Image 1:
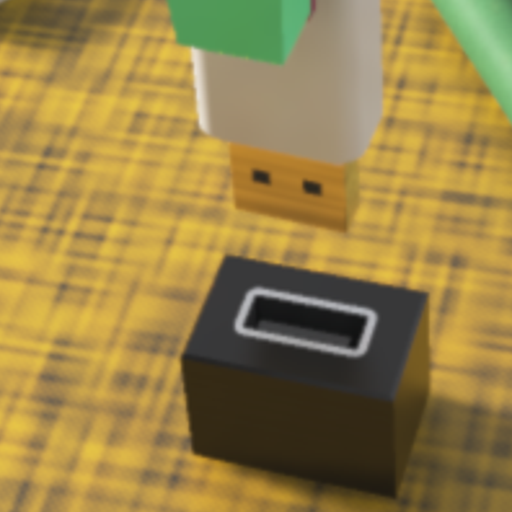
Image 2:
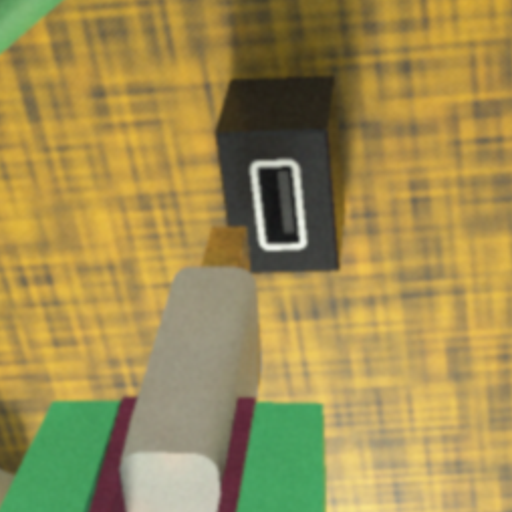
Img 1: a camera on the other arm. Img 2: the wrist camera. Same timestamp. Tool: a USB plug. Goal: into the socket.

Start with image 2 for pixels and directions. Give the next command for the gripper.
Turn the USB plug 2.6° counterclockwise, as seen from its tail end. Move the USB plug 0.0044 m right and 0.0031 m to the near side. Then push it straight in.
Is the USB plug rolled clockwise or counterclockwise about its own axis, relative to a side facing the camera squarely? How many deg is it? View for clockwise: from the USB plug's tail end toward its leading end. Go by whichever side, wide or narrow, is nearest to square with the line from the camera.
counterclockwise, 14.6°
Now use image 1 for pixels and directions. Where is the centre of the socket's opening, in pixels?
(305, 322)
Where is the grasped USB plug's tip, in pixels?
(296, 207)
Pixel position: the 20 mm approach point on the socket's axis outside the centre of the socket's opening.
(295, 183)
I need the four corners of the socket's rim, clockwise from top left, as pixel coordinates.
(255, 293), (370, 316), (357, 351), (241, 328)
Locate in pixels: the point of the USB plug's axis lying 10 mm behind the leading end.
(292, 135)
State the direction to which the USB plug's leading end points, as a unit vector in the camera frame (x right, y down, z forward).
[0.05, 0.76, 0.64]
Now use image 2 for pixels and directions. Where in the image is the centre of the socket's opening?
(278, 205)
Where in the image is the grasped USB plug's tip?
(232, 265)
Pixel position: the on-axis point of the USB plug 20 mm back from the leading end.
(209, 365)
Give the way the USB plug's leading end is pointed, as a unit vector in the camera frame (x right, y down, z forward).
[0.04, -0.53, 0.85]
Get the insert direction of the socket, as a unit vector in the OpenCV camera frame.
[0.03, -0.53, 0.85]
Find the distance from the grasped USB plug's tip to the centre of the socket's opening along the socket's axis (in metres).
0.0112 m
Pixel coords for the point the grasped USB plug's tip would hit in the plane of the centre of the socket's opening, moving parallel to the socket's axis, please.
(242, 218)
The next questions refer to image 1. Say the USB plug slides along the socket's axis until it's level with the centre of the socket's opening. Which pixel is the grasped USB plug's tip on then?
(302, 282)
